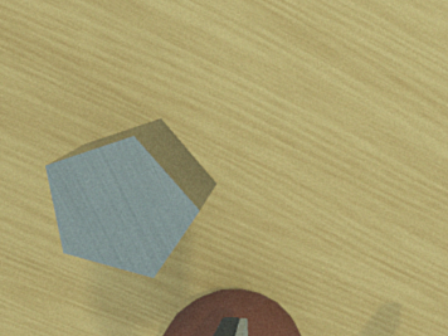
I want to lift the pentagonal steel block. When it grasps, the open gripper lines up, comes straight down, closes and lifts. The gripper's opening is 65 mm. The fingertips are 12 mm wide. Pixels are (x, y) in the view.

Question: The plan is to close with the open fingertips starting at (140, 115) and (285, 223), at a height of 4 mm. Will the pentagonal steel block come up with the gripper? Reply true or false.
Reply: false
